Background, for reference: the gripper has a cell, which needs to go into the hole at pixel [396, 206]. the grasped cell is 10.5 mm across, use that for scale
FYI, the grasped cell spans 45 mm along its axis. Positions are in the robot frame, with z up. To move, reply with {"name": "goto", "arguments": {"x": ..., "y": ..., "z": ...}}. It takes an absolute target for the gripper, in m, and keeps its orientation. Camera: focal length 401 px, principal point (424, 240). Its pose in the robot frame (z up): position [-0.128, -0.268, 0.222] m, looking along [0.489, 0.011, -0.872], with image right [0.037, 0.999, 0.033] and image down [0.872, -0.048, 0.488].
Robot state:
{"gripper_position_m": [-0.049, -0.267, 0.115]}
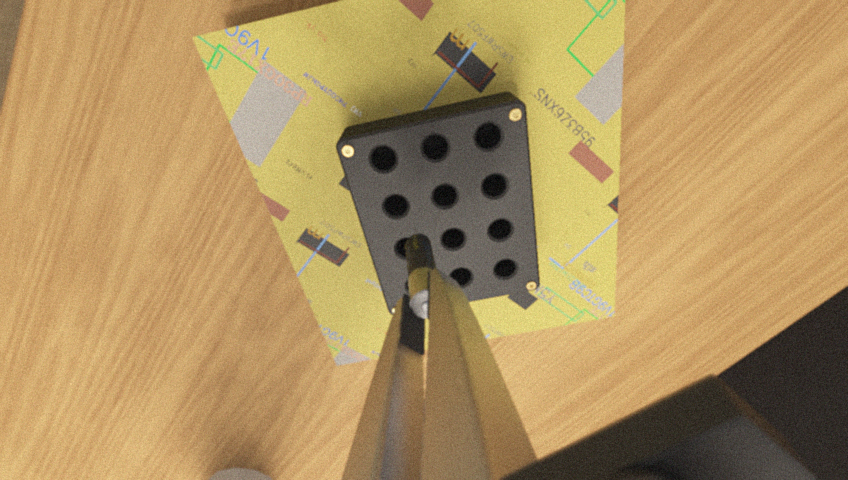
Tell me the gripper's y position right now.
-0.267 m
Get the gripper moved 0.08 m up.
{"name": "goto", "arguments": {"x": -0.049, "y": -0.267, "z": 0.195}}
